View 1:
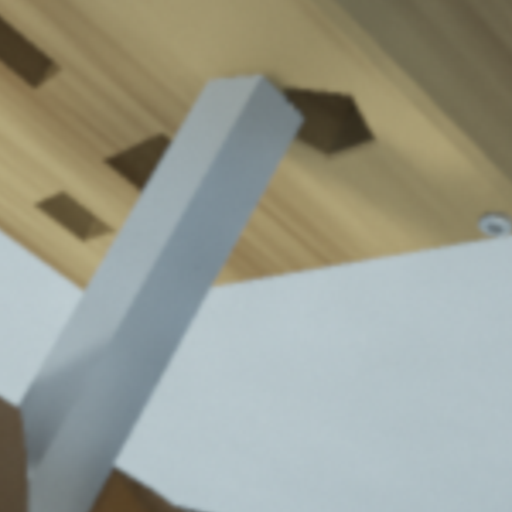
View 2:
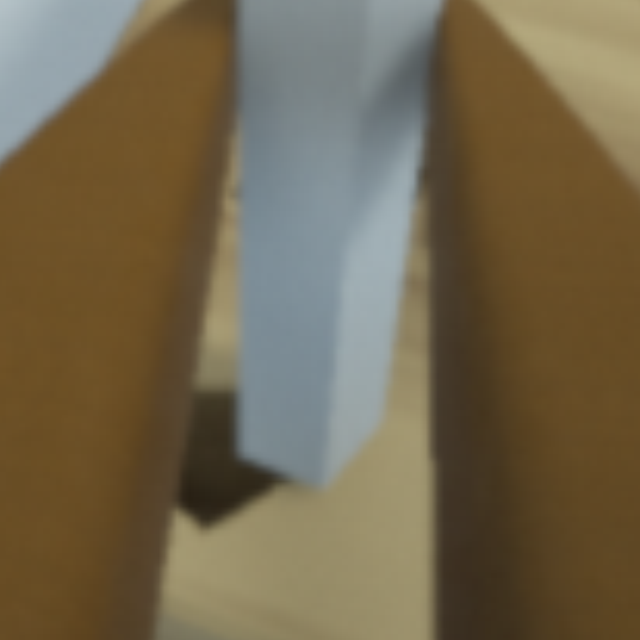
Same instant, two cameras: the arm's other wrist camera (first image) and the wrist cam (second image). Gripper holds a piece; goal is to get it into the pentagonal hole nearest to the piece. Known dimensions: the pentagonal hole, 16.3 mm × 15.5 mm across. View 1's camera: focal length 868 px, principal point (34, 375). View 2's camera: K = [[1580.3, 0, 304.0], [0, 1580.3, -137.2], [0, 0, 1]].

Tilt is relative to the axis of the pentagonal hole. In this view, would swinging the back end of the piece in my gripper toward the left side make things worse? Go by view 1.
Yes
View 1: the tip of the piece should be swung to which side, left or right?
left
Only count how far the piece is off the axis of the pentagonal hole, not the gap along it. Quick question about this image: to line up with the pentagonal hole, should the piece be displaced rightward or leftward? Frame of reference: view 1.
It should be displaced rightward.
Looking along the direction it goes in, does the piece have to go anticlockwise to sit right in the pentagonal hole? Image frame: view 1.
No
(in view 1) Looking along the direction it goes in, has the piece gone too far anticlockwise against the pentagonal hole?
Yes
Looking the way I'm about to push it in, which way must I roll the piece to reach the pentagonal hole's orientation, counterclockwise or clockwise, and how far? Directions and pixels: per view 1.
Clockwise, 17.2°.
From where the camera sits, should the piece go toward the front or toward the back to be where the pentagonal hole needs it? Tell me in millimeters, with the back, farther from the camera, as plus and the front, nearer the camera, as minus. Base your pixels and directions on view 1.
-2 mm
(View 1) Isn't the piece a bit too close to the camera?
No
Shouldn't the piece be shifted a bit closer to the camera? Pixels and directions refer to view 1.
Yes
